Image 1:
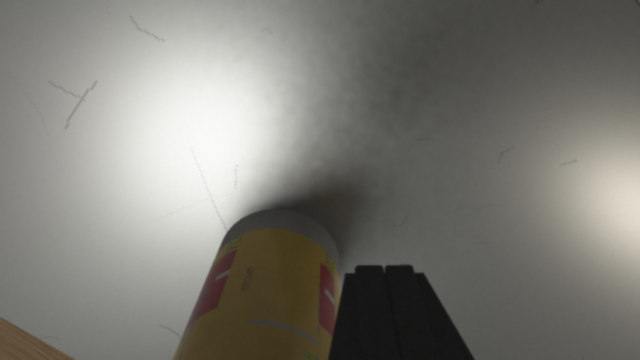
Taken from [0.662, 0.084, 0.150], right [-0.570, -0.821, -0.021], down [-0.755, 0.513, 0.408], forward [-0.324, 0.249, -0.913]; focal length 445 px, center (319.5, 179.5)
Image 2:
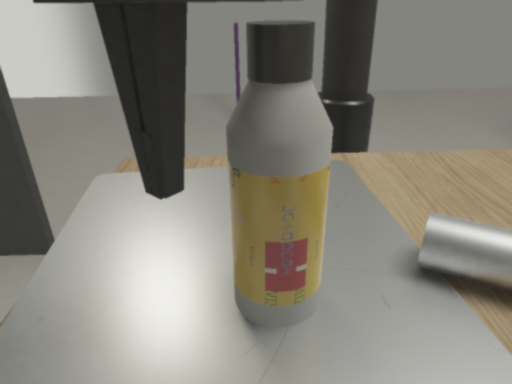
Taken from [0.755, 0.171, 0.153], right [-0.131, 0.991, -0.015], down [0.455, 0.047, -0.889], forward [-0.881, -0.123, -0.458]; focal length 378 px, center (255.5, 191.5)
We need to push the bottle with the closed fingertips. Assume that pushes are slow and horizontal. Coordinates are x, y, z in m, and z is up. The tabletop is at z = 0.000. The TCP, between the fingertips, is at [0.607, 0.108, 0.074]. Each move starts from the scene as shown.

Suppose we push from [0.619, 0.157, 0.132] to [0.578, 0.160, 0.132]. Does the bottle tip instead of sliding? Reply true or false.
true

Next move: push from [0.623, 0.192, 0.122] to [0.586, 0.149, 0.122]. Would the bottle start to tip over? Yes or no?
Yes
